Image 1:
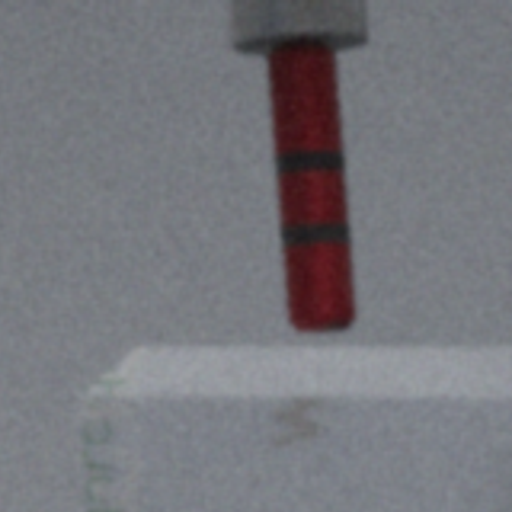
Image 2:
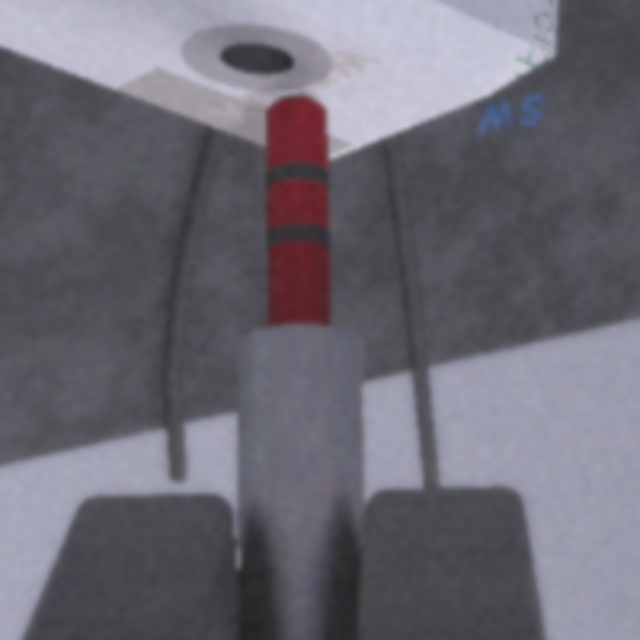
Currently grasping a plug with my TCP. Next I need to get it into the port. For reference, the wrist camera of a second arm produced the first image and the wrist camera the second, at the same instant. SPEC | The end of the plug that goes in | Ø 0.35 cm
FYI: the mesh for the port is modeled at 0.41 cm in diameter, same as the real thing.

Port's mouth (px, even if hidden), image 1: (386,358)
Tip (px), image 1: (323,331)
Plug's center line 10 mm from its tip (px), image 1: (307,127)
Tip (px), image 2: (296,103)
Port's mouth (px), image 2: (257,58)
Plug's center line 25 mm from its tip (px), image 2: (301,542)
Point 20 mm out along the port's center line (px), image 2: (226,410)
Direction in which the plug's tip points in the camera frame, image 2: [-0.02, -0.98, 0.20]
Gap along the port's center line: 1.4 mm
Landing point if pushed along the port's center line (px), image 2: (298,79)
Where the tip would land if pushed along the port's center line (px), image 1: (323,359)

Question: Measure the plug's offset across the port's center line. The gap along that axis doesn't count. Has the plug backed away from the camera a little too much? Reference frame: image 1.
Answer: Yes

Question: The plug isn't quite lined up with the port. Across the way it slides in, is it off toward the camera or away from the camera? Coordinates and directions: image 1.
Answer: away

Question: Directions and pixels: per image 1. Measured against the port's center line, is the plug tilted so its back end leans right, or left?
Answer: Left
